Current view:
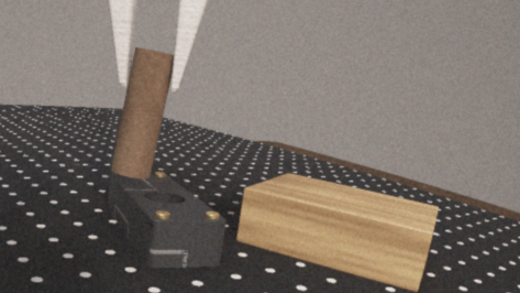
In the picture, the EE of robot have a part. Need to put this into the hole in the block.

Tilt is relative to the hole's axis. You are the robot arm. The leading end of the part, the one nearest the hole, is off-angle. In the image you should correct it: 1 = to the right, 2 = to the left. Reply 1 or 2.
1

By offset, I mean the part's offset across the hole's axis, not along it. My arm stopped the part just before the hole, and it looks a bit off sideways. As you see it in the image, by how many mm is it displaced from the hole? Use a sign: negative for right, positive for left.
+17.3 mm

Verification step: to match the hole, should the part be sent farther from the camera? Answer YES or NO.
NO

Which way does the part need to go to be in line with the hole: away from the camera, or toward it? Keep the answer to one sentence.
It needs to go toward the camera.
